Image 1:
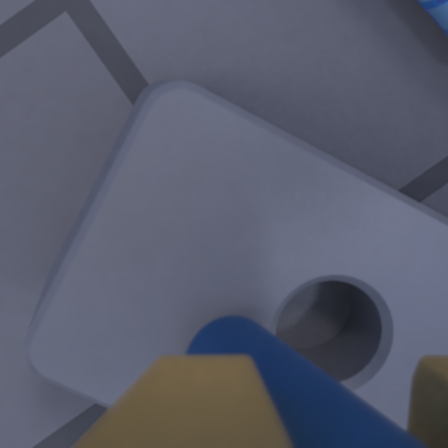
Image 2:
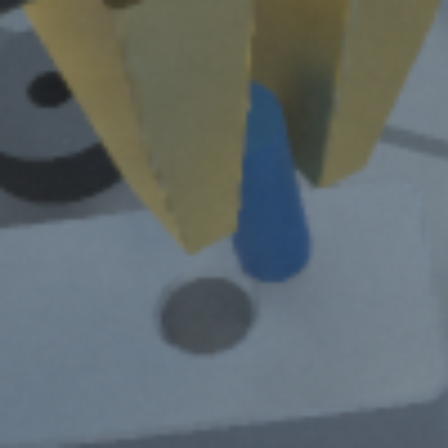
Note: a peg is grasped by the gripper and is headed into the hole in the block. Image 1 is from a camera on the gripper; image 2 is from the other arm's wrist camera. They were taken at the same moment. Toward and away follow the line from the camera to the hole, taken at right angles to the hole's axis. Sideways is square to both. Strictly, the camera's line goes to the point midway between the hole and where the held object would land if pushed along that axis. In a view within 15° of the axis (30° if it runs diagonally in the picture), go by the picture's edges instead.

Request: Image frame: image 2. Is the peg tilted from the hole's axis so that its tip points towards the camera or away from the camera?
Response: away

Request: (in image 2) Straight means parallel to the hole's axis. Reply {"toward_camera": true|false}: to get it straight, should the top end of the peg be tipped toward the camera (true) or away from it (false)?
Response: {"toward_camera": false}

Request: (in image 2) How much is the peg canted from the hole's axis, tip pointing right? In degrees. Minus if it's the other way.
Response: 3

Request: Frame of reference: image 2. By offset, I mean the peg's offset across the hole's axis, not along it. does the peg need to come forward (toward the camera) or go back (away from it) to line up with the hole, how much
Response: forward, 7 mm

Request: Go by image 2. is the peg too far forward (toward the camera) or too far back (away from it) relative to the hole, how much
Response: too far back, 7 mm

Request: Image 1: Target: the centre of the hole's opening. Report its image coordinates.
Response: (331, 336)

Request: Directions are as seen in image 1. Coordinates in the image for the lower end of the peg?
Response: (231, 363)

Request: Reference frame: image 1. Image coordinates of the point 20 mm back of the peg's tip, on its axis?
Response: (295, 430)

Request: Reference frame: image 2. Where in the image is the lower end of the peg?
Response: (273, 248)

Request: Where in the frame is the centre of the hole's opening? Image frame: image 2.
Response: (206, 310)

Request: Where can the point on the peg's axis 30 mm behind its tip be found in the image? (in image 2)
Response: (247, 150)

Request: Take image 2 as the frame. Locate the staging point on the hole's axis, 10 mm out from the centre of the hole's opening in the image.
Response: (197, 271)

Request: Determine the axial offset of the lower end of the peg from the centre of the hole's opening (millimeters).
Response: 3 mm

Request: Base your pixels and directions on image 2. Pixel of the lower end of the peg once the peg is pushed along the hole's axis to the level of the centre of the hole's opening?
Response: (276, 260)

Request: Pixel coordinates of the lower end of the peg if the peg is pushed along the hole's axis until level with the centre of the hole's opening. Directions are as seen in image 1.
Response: (227, 351)
